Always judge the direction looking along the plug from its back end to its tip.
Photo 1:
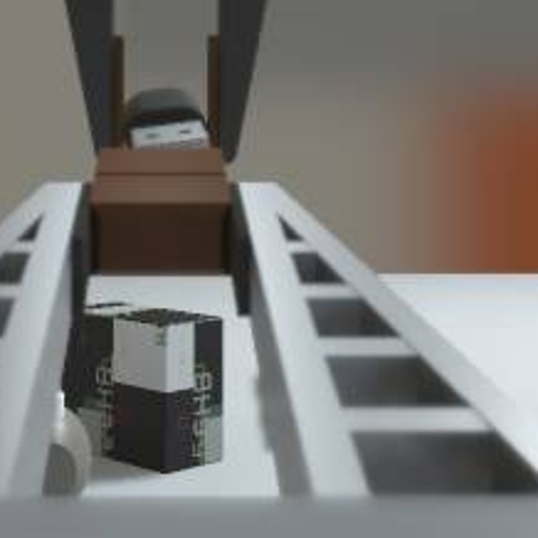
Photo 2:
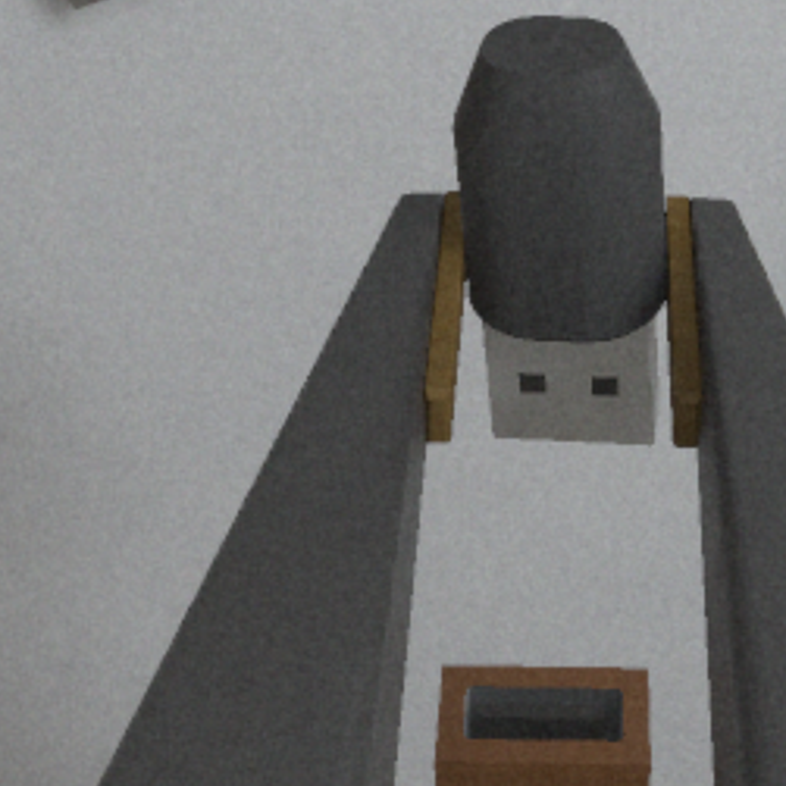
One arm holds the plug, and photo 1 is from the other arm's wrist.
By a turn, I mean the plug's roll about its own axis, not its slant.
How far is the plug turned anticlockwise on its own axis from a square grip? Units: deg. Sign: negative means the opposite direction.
-7

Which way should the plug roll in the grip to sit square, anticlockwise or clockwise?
Anticlockwise
